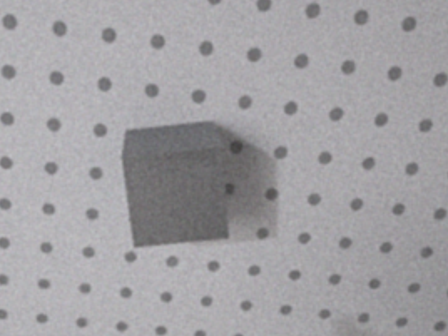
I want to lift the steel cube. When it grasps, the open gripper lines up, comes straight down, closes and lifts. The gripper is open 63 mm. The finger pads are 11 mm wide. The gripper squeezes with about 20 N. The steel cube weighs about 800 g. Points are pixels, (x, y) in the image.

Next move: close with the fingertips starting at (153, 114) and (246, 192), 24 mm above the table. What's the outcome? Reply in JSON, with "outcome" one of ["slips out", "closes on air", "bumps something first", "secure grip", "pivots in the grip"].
{"outcome": "slips out"}
